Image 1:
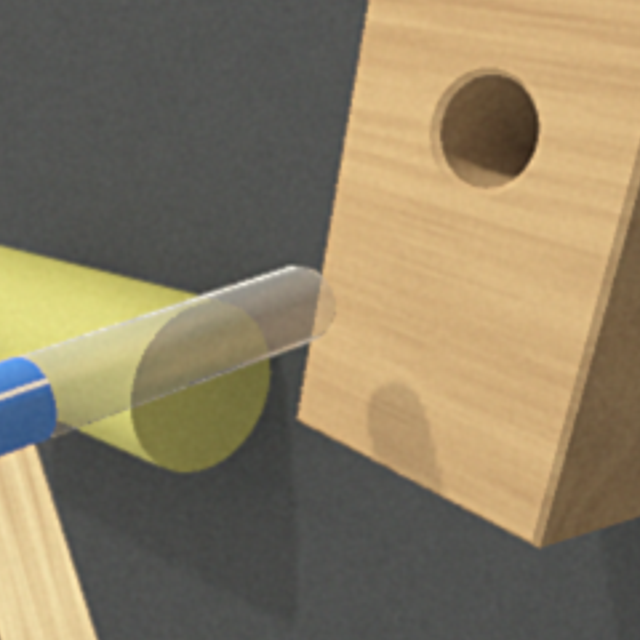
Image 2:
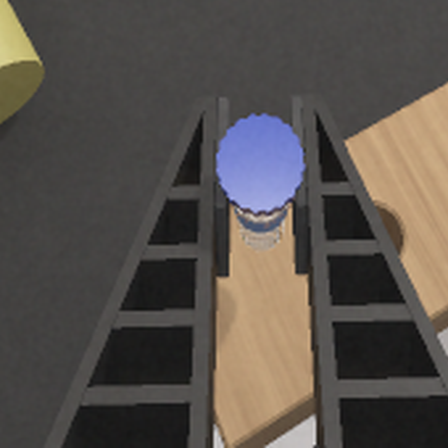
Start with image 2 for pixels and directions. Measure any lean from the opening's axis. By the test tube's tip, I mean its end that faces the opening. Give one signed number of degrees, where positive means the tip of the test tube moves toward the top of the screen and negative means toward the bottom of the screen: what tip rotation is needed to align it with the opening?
-7.5
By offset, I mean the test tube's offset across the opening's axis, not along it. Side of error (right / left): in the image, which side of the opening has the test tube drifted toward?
Left
